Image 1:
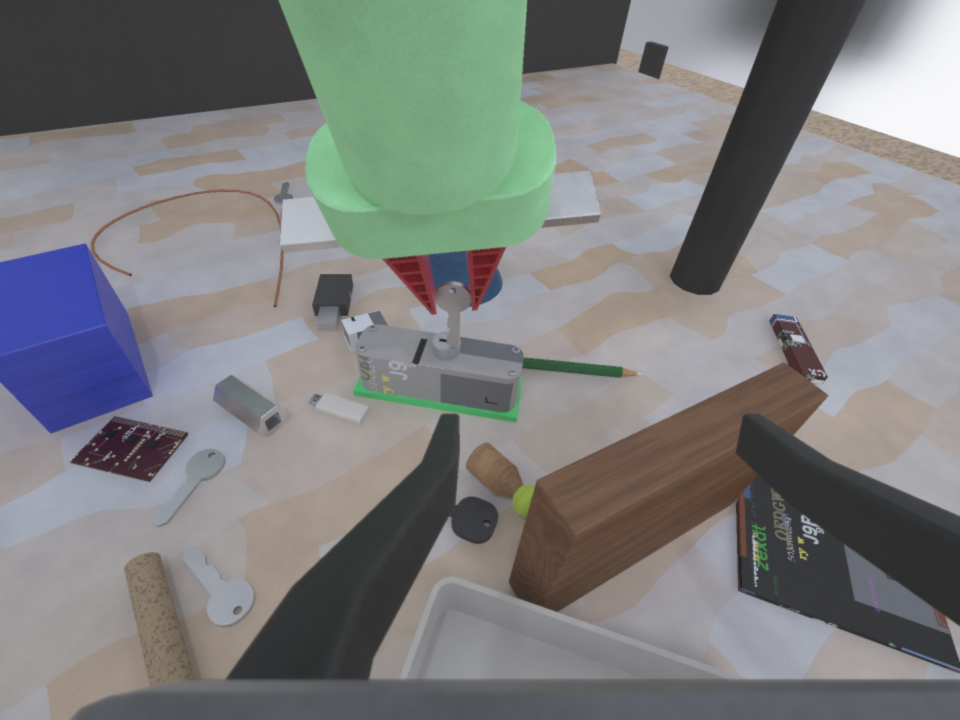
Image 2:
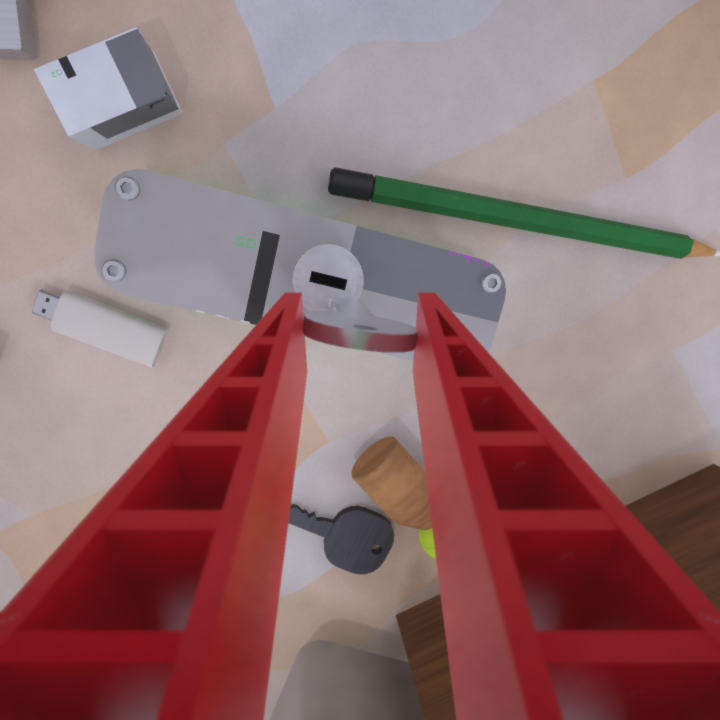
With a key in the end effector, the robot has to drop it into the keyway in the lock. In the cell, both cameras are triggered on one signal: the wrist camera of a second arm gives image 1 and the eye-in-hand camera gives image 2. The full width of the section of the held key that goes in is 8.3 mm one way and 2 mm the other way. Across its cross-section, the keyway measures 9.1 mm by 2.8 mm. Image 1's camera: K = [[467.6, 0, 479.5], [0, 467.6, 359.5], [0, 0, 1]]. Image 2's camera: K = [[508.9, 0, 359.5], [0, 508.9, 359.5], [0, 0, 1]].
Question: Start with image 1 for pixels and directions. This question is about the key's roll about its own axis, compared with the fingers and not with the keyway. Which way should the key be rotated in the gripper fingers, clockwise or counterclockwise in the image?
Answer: Counterclockwise

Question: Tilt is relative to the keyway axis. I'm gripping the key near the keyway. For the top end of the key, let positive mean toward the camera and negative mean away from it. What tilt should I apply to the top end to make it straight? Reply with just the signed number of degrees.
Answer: -3

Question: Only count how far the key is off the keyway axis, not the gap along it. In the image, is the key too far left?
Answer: No

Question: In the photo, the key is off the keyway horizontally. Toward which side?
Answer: The right side

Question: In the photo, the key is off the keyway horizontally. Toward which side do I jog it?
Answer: The left side

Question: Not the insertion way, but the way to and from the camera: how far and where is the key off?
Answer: 5.2 mm too close to the camera

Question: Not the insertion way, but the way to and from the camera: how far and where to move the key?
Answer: 5.2 mm farther from the camera

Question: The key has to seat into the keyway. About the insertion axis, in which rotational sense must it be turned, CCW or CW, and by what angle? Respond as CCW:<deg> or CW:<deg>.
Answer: CW:6

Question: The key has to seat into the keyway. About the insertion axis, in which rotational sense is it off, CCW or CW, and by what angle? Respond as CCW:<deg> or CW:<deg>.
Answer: CCW:6
